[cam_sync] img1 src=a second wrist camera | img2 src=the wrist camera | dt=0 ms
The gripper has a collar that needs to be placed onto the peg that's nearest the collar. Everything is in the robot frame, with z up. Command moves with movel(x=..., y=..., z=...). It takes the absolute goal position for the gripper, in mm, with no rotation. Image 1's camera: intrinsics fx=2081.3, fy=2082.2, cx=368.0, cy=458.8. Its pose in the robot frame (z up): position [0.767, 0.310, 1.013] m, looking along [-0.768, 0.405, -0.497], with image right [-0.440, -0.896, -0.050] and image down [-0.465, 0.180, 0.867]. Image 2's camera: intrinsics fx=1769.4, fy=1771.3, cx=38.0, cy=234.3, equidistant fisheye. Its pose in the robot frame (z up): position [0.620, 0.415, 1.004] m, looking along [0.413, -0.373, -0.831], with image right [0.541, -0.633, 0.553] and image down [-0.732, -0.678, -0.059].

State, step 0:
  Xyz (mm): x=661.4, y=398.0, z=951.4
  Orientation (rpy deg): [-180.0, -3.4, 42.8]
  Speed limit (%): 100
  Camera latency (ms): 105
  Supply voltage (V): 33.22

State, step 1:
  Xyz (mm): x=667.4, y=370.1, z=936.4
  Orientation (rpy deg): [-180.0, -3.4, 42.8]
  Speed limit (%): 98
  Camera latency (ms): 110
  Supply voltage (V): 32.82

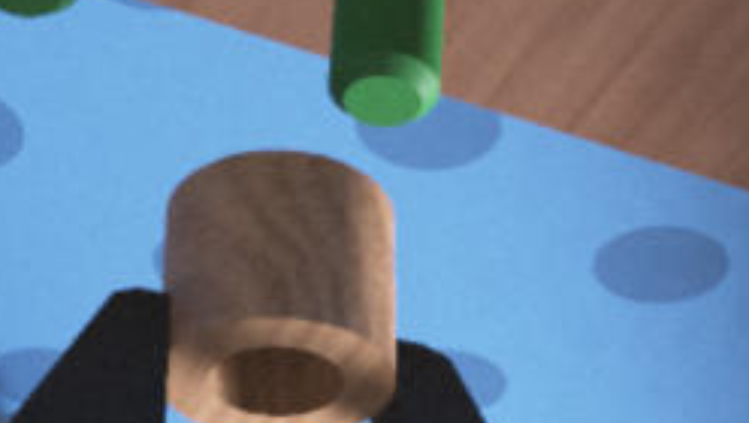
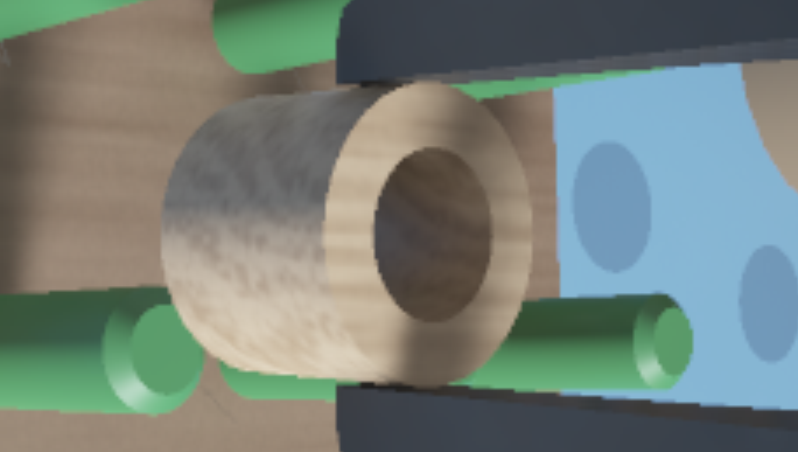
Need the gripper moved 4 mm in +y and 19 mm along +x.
movel(x=686.4, y=374.1, z=936.4)
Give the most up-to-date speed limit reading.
98%
